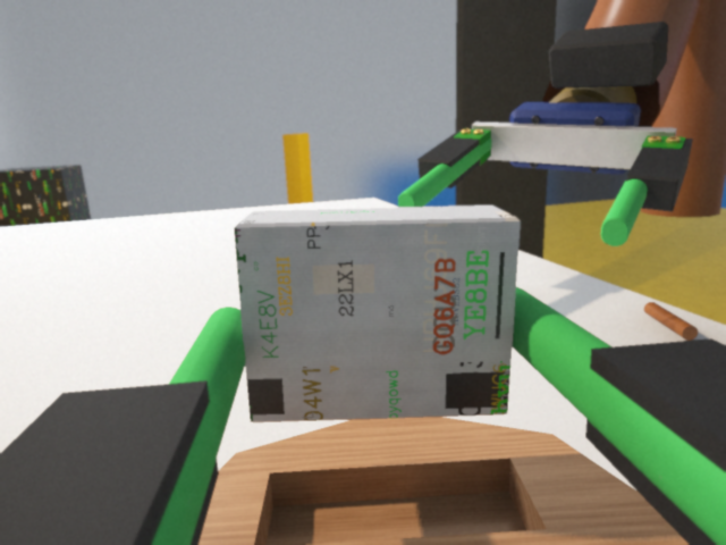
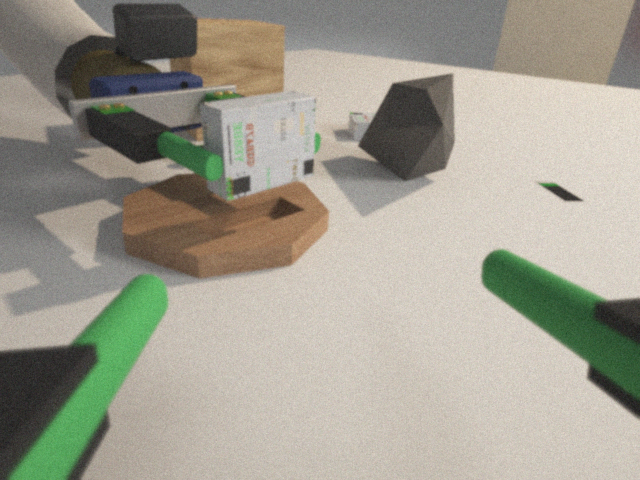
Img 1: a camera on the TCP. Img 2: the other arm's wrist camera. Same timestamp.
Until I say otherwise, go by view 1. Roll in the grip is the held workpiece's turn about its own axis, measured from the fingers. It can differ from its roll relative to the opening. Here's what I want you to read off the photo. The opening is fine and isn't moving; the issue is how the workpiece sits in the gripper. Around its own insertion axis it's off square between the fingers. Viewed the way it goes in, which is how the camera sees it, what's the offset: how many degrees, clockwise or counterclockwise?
4 degrees clockwise
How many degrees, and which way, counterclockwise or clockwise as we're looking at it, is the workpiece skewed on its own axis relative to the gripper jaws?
4 degrees clockwise
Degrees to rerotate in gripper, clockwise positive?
-4°
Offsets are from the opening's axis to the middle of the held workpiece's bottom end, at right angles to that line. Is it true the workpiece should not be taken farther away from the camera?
Yes
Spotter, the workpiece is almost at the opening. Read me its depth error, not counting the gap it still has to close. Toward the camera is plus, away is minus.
-7 mm
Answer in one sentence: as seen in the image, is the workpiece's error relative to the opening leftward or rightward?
Its error is leftward.
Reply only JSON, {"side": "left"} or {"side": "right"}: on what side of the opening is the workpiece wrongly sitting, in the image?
{"side": "left"}
